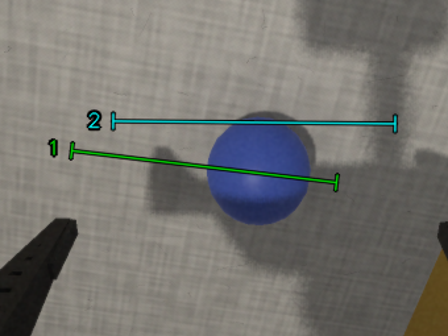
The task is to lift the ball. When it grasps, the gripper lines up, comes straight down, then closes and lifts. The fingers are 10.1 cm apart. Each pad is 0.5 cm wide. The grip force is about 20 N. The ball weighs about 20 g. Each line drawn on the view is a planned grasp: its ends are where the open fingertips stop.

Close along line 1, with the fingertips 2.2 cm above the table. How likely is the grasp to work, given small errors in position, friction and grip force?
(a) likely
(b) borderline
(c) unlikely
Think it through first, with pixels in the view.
Open fingertips: [71, 150] and [336, 182]
Way in: clear.
The fingers overlap it by 1.8 cm from their tips.
Width at the pads: 3.8 cm
Once gripped, the pads press on it about 10° from head-on.
Weight: about 20 g
Center of mass: [258, 169], 0.0 cm horizontally from the middle of where it's gripped
The pads can hold that.
Answer: a
